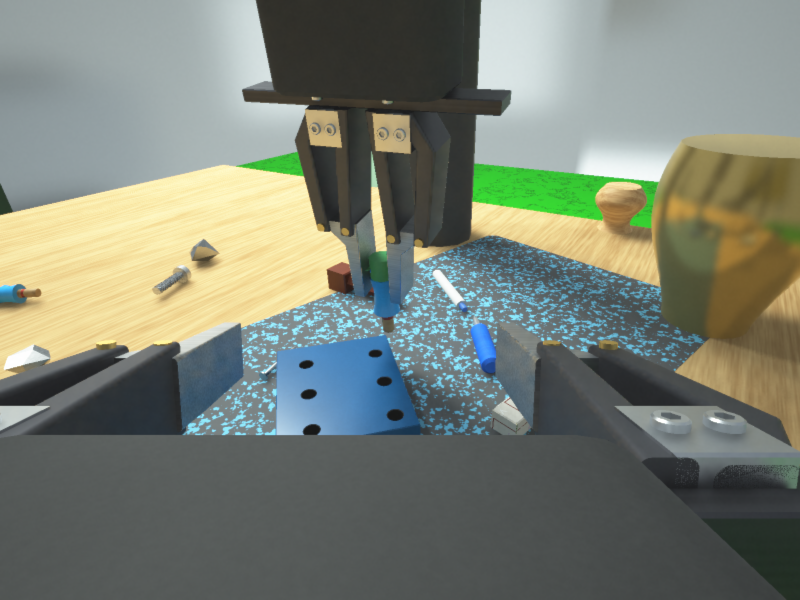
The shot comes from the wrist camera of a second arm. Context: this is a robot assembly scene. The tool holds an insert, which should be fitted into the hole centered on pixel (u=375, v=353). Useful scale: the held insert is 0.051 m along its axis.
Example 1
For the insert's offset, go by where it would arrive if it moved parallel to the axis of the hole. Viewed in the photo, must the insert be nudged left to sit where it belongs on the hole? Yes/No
Yes
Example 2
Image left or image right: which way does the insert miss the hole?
Image right
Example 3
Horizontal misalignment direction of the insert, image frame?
right
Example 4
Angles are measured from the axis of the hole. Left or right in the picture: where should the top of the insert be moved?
Right
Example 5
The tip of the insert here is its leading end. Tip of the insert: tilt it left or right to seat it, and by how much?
Left by 3°
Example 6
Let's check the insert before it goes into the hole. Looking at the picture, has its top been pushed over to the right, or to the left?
Left
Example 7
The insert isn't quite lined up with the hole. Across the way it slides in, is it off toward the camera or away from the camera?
away
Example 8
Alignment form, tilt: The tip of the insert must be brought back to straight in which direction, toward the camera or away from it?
The tip must be brought back 3° toward the camera.
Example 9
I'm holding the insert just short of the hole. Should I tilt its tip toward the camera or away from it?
Toward the camera.
